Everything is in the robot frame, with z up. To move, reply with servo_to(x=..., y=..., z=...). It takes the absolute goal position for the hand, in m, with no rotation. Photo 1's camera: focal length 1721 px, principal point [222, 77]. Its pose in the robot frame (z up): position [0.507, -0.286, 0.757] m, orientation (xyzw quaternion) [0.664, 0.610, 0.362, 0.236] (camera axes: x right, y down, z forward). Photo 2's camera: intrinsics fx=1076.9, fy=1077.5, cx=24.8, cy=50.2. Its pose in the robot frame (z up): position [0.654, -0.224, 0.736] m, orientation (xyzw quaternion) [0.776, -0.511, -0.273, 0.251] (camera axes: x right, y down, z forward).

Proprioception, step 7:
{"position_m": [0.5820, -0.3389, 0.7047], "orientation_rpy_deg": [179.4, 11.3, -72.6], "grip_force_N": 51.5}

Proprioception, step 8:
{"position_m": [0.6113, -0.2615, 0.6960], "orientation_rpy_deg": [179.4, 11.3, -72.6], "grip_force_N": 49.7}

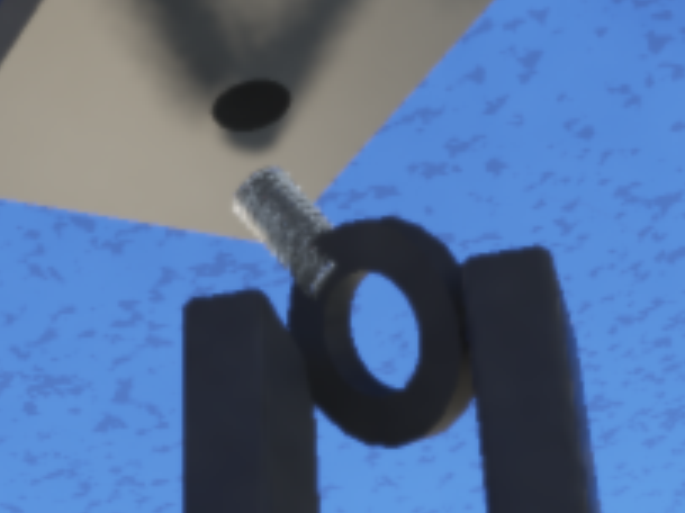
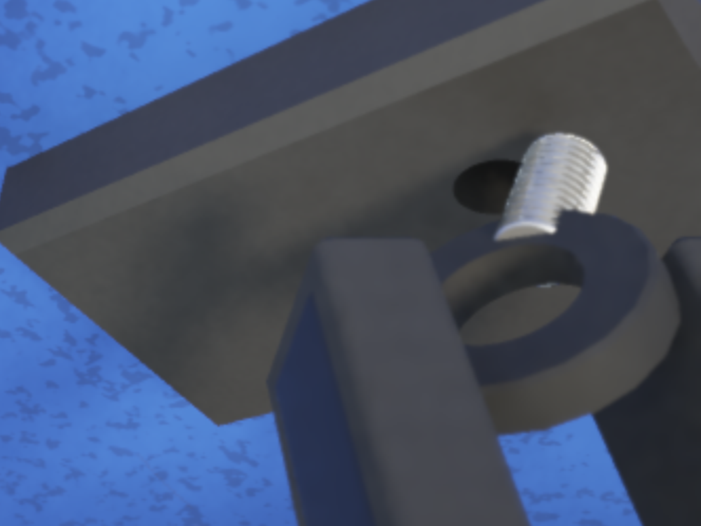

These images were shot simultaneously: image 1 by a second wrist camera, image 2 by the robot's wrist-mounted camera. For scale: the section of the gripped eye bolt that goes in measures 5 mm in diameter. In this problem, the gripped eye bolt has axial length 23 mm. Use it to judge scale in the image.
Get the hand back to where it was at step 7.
servo_to(x=0.5820, y=-0.3389, z=0.7047)

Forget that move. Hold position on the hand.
servo_to(x=0.6113, y=-0.2615, z=0.6960)

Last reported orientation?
[179.4, 11.3, -72.6]

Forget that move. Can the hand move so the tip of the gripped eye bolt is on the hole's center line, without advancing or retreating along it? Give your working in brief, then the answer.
Now at [0.6113, -0.2615, 0.6960]
Move by [-0.0067, 0.0000, 0.0000]
x: 0.6113 - 0.0067 = 0.6046
y: -0.2615 + 0.0000 = -0.2615
z: 0.6960 + 0.0000 = 0.6960
Final answer: servo_to(x=0.6046, y=-0.2615, z=0.6960)
